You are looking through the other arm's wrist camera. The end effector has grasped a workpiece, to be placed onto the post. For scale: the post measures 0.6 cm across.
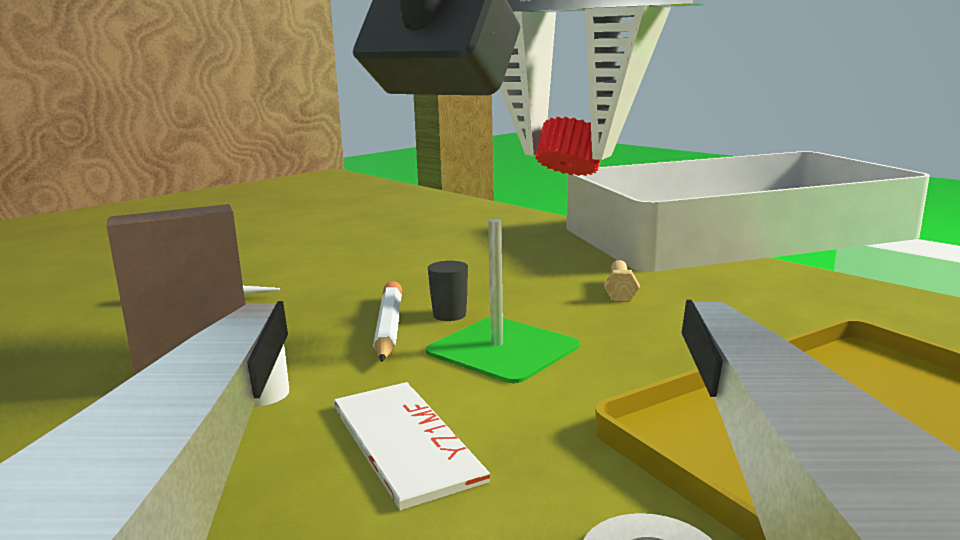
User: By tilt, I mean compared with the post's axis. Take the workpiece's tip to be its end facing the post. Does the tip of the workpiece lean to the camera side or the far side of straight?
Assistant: It leans to the camera side, by 28.8°.
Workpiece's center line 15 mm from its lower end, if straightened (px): [566, 132]
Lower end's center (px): [566, 164]
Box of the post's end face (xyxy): [488, 218, 501, 221]
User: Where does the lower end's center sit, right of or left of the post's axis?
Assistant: Right
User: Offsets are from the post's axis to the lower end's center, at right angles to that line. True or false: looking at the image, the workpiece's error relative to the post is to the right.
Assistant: True
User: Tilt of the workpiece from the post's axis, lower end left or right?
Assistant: Left
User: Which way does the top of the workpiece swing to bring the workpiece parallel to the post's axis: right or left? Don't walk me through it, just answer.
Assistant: Left
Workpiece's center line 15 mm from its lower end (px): [573, 135]
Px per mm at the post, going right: 2.2
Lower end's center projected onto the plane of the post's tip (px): [565, 208]
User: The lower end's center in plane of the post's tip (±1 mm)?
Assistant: No
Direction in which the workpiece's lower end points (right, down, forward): [-0.24, 0.96, -0.17]
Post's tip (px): [494, 220]
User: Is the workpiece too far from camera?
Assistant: Yes
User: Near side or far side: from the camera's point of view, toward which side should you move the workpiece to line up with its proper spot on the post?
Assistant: Near side
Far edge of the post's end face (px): [494, 218]
